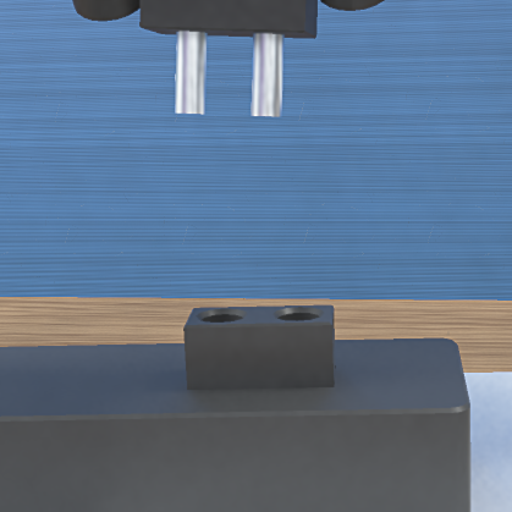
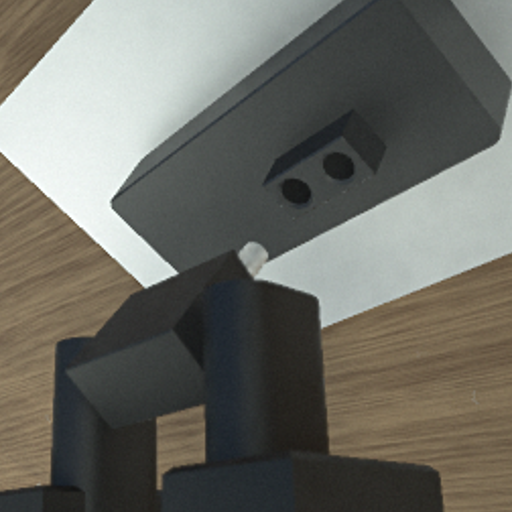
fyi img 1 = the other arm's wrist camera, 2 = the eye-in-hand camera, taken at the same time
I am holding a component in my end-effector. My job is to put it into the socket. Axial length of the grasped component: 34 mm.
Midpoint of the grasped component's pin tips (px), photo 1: [228, 114]
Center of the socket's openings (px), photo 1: [260, 314]
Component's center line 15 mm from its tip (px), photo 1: [230, 15]
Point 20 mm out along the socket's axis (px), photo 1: [254, 188]
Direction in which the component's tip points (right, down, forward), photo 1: [-0.04, 0.99, 0.14]
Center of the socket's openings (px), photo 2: [315, 181]
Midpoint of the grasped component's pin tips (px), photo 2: [230, 264]
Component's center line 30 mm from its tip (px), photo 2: [152, 366]
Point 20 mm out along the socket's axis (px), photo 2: [286, 243]
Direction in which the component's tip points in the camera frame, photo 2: [0.42, -0.56, 0.71]
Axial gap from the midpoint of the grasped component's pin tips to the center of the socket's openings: 30.4 mm
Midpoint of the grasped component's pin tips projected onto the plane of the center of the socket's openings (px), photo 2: [281, 168]
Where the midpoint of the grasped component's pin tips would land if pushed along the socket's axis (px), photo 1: [237, 304]
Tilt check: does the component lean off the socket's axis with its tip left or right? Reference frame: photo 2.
Right
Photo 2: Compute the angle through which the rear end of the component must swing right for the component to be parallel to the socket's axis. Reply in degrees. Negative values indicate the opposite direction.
6
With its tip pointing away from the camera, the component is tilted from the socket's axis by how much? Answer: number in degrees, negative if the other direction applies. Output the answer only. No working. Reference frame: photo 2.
7
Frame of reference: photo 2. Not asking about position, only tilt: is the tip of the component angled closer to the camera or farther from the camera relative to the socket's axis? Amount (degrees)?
Farther, 7°
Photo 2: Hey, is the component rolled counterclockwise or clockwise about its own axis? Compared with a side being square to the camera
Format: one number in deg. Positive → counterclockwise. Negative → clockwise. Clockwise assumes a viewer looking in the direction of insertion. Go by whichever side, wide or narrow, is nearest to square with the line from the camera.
-23
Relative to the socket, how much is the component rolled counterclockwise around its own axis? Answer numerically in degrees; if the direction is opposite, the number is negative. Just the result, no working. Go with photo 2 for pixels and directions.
-6
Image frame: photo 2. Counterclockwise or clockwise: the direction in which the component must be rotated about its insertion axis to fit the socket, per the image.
counterclockwise
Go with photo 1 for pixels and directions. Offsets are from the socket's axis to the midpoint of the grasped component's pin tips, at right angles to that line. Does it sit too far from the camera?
Yes.
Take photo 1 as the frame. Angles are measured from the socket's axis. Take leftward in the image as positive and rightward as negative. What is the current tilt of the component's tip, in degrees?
4°
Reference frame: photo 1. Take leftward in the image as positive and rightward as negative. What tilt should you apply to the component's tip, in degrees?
-4°
